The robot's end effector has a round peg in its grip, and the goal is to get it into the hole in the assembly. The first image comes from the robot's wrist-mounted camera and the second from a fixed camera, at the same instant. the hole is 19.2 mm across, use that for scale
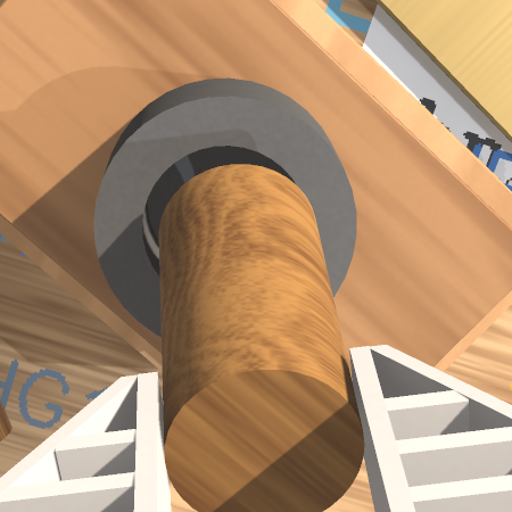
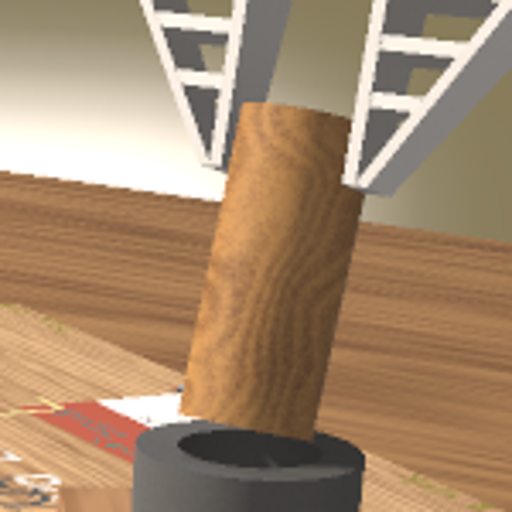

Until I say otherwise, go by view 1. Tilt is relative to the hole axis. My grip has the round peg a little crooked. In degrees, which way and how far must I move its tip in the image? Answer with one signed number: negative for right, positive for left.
-2°

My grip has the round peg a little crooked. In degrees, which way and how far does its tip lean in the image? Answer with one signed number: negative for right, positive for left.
2°

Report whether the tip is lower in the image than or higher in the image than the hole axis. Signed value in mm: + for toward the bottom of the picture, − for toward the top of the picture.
0.3

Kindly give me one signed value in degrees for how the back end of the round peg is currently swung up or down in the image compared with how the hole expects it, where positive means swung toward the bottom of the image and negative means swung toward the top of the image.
+15°

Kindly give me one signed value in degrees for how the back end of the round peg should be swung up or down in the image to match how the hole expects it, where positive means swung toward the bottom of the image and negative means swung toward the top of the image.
-15°

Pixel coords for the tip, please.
(238, 235)

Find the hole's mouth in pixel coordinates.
(225, 228)

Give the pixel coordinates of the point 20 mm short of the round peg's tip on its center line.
(249, 330)

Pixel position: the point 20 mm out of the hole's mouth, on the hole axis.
(227, 273)

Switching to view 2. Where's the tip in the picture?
(244, 427)

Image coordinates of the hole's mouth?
(250, 448)

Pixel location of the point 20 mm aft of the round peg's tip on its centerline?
(276, 276)

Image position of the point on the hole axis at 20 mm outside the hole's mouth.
(263, 297)

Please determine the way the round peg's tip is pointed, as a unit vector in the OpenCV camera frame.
[-0.20, 0.97, 0.15]

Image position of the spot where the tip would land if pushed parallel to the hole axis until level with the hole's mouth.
(243, 446)

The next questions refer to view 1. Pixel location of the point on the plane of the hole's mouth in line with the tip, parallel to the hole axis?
(237, 230)
